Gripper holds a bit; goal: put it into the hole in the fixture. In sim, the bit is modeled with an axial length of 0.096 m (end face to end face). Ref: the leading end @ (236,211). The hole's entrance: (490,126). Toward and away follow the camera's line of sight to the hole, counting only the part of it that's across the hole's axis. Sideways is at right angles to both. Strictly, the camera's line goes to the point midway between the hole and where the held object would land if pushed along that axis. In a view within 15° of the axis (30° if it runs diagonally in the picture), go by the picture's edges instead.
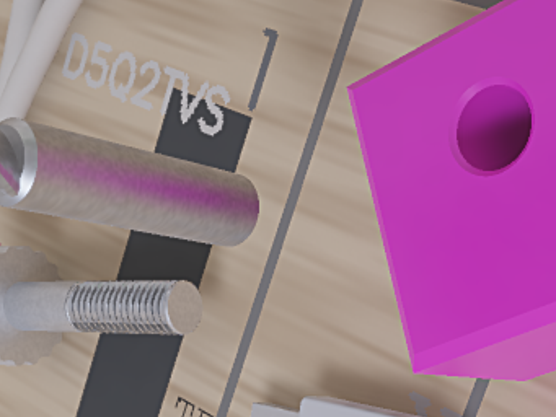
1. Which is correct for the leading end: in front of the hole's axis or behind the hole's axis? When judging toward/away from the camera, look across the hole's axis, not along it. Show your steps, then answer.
Leading end at (236,211), hole at (490,126)
Gap along the axis ≈ 0.1 mm
Pushed straight in, it lands at (236,211)
Its miss has a component of 220.1 px away from the viewer
Scale that way ≈ 5.73 px/mm
Offset = 220.1 / 5.73 = 38.4 mm
=> Behind
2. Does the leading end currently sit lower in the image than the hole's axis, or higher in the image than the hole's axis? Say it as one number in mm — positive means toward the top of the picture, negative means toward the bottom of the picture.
-20.5
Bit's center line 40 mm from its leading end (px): (23,165)
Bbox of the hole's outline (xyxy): [453, 83, 528, 170]
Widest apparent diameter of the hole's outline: 89 px
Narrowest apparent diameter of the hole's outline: 72 px
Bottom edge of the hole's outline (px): (477,169)
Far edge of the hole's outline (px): (455,118)
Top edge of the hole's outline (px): (503,83)
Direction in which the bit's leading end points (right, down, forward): [0.60, -0.01, 0.80]
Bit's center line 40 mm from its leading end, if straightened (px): (23,165)
